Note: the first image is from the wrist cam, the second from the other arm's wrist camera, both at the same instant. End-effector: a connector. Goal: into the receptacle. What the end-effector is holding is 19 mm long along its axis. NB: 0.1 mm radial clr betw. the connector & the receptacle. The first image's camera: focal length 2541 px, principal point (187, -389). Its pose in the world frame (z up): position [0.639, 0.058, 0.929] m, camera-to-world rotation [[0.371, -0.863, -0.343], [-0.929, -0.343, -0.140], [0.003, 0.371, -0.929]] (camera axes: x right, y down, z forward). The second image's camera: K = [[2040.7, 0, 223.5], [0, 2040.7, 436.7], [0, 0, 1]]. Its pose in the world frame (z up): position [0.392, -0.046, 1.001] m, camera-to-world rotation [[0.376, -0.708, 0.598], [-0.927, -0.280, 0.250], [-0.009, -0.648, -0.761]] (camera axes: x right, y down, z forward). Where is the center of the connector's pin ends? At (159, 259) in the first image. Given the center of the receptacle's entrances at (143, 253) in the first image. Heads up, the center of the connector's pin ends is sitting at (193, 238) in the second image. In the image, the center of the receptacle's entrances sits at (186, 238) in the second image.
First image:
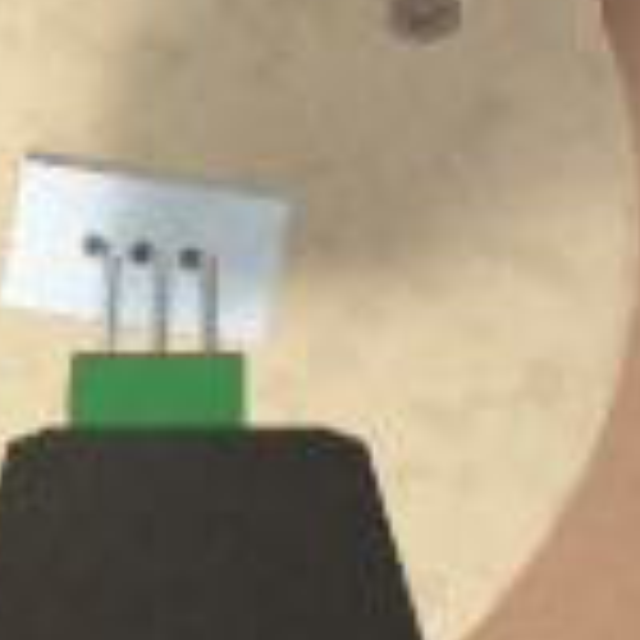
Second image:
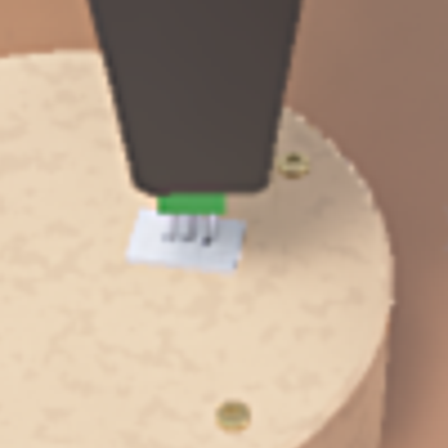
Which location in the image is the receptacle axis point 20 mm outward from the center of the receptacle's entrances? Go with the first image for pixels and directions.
(137, 524)
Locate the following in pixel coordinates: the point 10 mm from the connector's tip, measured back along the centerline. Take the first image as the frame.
(157, 416)
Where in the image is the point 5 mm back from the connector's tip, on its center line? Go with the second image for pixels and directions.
(192, 215)
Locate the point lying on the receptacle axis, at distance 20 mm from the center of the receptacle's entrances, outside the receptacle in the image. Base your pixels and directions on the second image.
(183, 119)
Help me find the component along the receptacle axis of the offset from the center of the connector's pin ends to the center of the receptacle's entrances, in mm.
0 mm
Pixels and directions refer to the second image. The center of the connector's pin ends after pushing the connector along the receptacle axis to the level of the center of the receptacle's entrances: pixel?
(193, 239)
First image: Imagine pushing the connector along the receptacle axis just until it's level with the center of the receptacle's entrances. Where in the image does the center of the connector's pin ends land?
(159, 256)
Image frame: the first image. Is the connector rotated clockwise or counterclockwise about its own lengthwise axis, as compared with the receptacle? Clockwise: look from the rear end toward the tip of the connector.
Counterclockwise
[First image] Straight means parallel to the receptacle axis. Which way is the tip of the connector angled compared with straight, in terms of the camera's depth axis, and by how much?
Toward the camera, 11.5°
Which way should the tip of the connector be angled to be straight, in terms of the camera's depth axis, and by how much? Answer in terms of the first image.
Away from the camera, 11.5°
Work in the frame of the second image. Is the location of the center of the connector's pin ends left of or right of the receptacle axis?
Right
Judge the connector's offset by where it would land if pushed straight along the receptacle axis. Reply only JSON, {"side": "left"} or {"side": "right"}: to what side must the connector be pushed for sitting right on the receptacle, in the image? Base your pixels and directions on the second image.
{"side": "left"}
